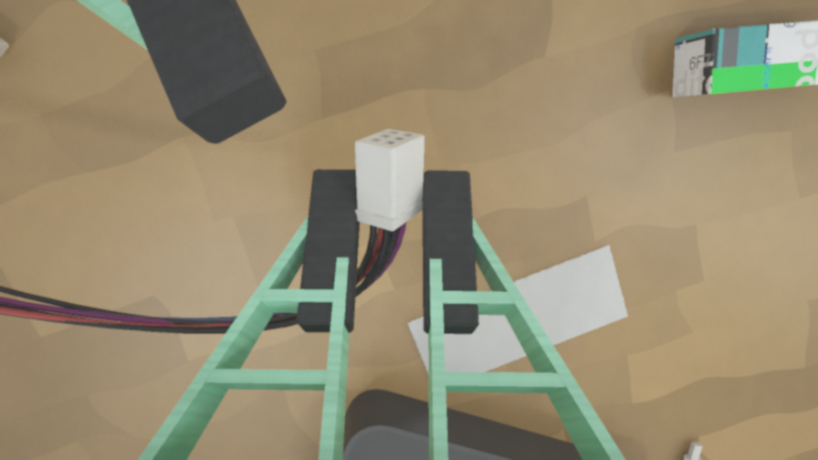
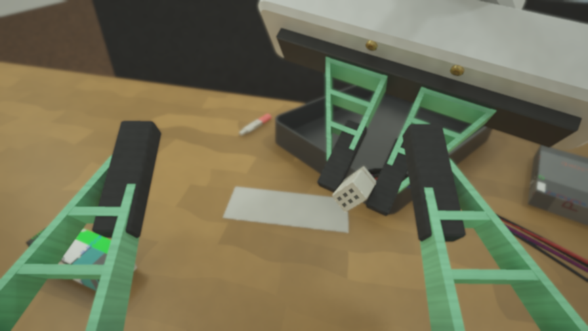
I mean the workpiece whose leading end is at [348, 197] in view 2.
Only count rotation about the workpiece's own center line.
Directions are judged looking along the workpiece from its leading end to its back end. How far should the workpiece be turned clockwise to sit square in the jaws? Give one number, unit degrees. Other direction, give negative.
-31
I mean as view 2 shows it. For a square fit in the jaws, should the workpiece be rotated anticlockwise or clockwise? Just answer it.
anticlockwise
